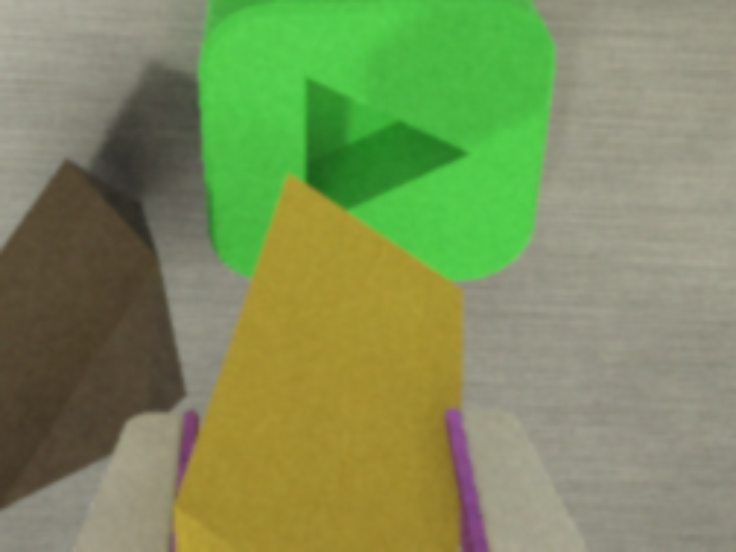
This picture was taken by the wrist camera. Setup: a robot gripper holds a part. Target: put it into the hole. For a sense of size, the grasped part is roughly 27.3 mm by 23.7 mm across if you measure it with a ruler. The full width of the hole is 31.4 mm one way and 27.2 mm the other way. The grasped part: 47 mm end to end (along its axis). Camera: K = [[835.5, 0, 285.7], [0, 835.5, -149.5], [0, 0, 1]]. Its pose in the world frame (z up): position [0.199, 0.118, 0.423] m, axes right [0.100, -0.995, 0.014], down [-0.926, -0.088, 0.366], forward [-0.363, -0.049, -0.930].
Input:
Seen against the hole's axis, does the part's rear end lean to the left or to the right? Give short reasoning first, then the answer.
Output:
Tip at [344, 264]
30 mm back along its center line: [302, 474]
If it were straight, that would be at [367, 507]
The difference has a component of 60.9 px to the left
At about 9.81 px/mm, that's 60.9 / 9.81 = 6.2 mm
Its rear end leans asin(6.2 / 30) = 12° that way, so its tip points to the right
Answer: left
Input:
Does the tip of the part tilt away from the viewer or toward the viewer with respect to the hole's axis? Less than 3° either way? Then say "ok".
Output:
away
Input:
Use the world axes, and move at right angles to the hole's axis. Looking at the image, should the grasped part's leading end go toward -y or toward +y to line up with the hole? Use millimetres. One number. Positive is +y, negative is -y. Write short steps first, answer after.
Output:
Move to the right ≈ 4.2 mm, along [0.22, -0.98, 0.00]
Move away from the viewer ≈ 3.0 mm, along [-0.98, -0.22, 0.00]
y: 4.2 × -0.98 + 3.0 × -0.22 = -4.8 mm
Answer: -4.8
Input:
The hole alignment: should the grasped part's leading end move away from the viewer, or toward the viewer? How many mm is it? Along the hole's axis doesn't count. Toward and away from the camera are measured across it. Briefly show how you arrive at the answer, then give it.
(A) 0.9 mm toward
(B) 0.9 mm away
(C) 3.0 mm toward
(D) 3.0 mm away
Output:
Tip at [344, 264], hole at [360, 155]
Gap along the axis ≈ 23.6 mm
Pushed straight in, it lands at [333, 143]
Its miss has a component of 14.5 px toward the viewer
Scale that way ≈ 4.91 px/mm
Offset = 14.5 / 4.91 = 3.0 mm
Answer: D
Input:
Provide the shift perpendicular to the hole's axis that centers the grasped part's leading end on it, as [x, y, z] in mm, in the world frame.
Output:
[-2.0, -4.8, 0.0]
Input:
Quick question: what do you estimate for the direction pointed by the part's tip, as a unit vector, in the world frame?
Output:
[-0.10, -0.23, -0.97]
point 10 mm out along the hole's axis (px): [367, 202]
